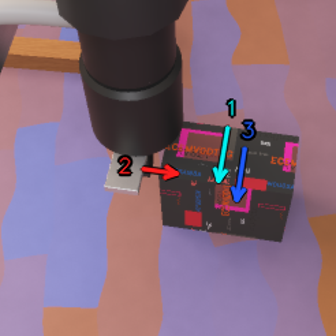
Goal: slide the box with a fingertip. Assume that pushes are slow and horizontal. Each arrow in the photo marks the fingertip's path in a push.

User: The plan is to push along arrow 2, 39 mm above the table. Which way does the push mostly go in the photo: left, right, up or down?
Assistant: right

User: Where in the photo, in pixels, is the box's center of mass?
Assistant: (228, 182)

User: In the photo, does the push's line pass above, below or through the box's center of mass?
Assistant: Through it

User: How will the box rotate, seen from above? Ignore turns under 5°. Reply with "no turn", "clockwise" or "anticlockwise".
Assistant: no turn
